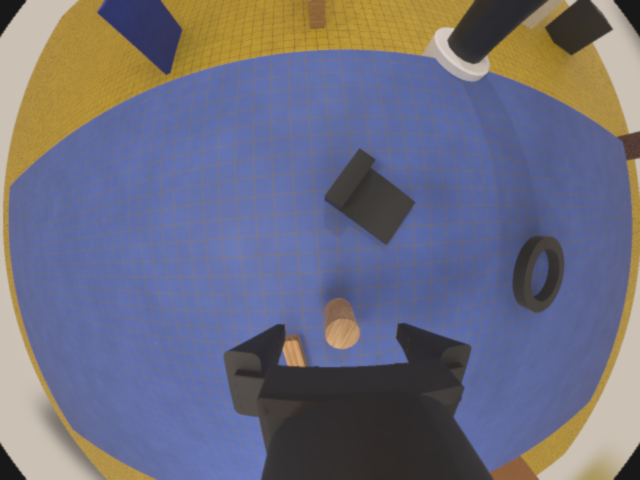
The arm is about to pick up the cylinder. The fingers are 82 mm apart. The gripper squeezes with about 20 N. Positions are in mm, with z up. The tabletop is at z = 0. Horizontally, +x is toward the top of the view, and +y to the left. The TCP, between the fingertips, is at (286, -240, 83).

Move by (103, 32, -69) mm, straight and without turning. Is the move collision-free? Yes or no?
No

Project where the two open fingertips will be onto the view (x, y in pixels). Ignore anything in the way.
(262, 198) and (346, 198)

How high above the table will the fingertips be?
14 mm

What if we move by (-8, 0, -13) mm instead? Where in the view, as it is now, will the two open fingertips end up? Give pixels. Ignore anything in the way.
(288, 333) and (391, 332)
